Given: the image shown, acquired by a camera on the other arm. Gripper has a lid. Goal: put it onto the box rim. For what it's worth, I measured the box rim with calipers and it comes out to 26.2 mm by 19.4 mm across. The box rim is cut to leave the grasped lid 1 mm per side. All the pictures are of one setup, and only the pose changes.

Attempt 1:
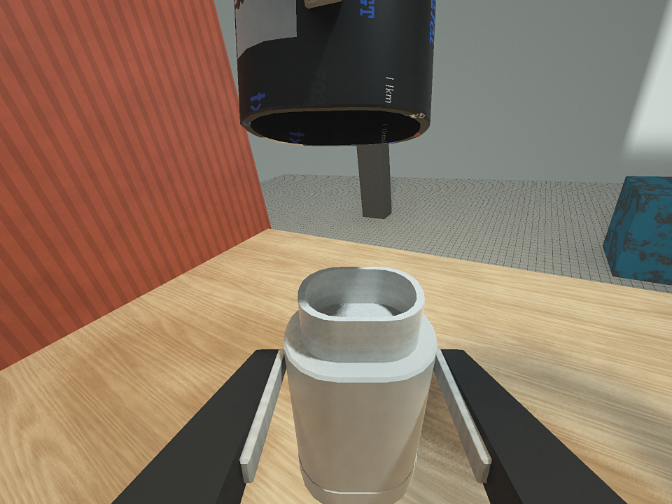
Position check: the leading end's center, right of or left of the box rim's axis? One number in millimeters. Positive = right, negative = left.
-4.7
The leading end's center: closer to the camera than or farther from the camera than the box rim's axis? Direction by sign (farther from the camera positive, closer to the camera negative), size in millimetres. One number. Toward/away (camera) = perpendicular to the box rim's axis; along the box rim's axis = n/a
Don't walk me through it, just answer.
3.6
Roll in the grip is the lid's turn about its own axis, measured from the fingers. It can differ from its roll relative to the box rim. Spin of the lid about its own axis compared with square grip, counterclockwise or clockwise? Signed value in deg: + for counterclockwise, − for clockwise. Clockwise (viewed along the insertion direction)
-5
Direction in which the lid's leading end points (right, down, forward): [-0.01, 0.99, 0.15]

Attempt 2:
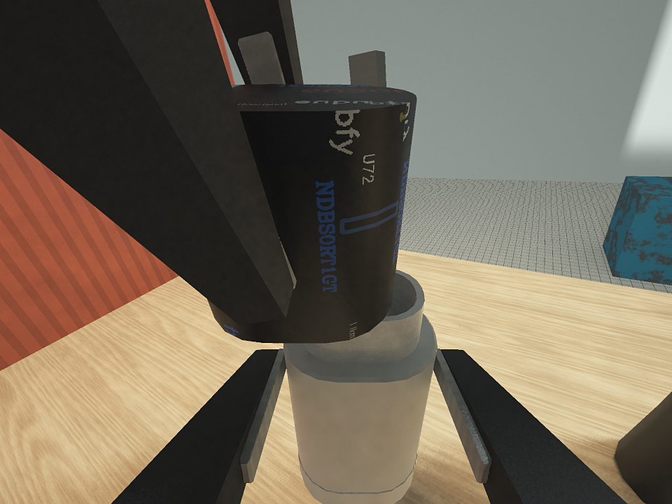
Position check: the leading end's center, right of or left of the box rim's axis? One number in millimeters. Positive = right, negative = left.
-10.7
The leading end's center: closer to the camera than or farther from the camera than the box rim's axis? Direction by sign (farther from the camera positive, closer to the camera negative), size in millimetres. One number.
-6.0
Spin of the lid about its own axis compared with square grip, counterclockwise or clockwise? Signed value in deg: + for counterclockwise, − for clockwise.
0
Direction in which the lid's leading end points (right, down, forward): [0.00, 0.82, 0.57]

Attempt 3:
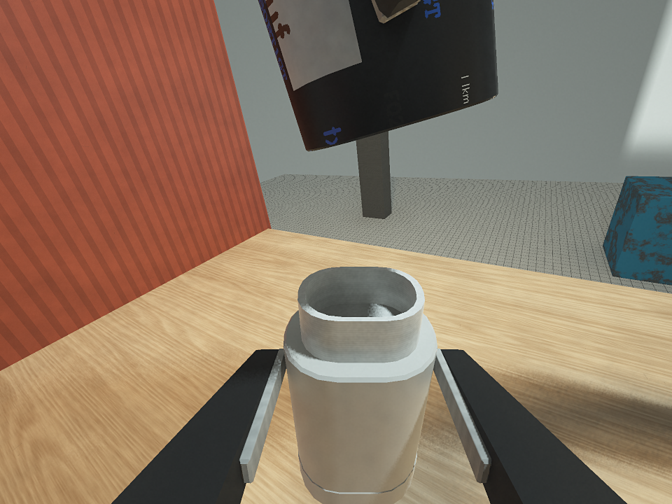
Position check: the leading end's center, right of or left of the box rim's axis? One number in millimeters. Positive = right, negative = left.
5.0
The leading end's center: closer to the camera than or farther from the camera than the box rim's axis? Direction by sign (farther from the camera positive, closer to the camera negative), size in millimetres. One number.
3.9
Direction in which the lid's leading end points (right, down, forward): [0.27, 0.88, 0.40]

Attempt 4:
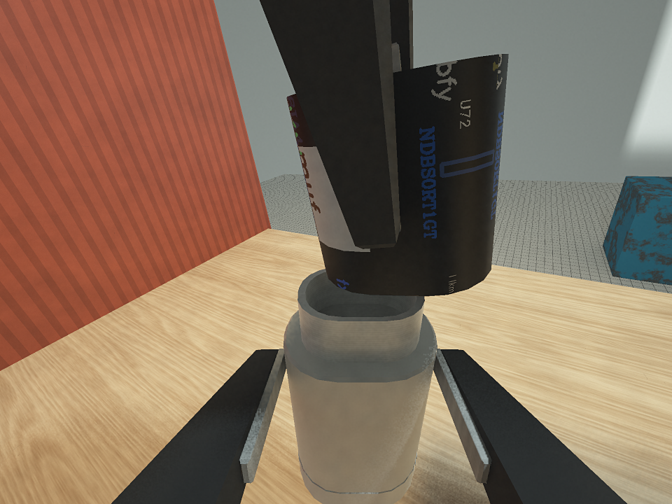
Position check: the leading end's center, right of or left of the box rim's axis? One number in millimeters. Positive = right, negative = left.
8.4
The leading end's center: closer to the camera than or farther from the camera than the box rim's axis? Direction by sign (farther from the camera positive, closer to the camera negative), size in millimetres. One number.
1.2
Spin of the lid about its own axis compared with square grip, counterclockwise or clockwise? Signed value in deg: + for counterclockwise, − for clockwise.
0
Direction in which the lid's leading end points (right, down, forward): [0.16, 0.88, 0.45]

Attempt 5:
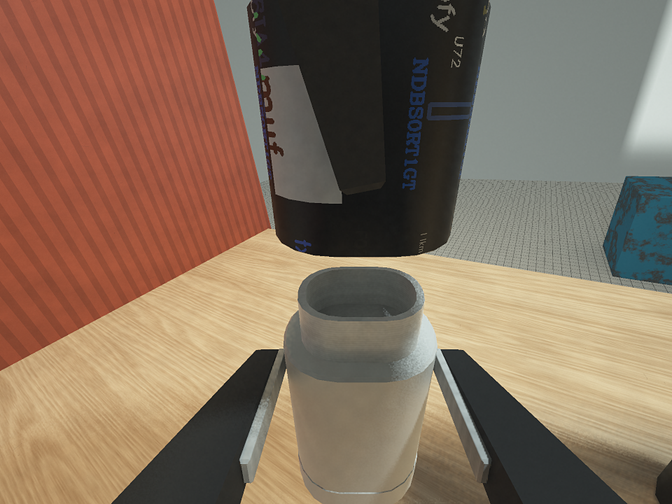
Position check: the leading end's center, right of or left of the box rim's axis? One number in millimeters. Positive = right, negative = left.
0.0
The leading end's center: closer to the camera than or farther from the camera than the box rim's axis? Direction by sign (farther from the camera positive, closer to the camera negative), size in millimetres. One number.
0.0
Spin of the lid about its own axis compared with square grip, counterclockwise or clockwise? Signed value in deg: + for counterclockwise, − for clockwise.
0
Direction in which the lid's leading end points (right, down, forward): [0.00, 0.89, 0.46]

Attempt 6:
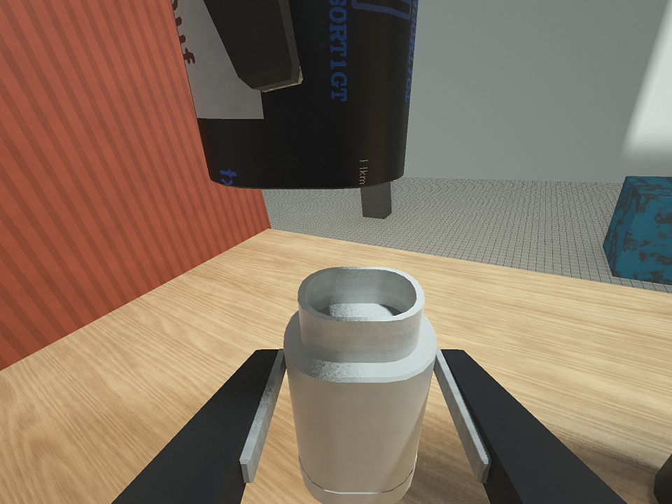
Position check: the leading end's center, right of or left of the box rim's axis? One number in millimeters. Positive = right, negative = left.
-9.1
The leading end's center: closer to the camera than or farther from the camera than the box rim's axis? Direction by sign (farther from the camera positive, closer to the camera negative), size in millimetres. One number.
-0.1
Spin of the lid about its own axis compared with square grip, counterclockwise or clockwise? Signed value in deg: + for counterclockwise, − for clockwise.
0
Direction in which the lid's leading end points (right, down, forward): [0.00, 0.89, 0.45]

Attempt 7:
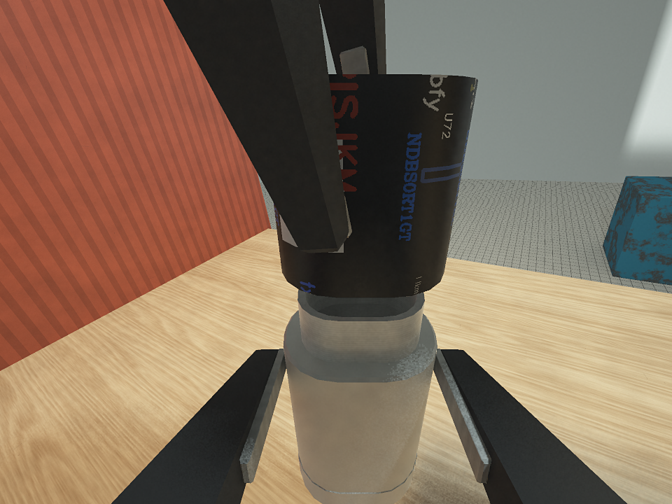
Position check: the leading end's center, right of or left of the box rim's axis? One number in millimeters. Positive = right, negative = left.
0.2
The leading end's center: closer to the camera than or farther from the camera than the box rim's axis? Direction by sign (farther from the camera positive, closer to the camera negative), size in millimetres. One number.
0.2
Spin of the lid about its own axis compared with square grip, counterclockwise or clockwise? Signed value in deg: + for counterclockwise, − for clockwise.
16
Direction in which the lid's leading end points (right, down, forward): [0.00, 0.89, 0.45]

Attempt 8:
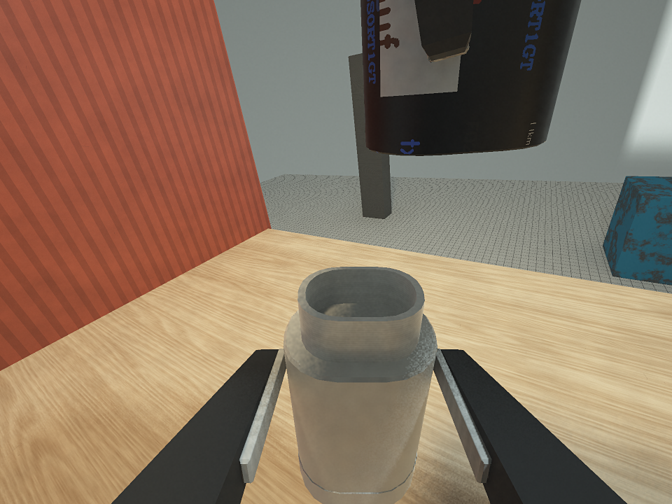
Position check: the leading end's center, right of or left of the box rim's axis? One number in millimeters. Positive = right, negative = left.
14.6
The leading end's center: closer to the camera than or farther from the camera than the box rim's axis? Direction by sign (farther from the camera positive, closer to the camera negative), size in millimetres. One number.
10.8
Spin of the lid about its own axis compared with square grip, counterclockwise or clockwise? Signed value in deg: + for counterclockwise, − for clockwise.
19
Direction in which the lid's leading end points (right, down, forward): [0.07, 0.88, 0.48]
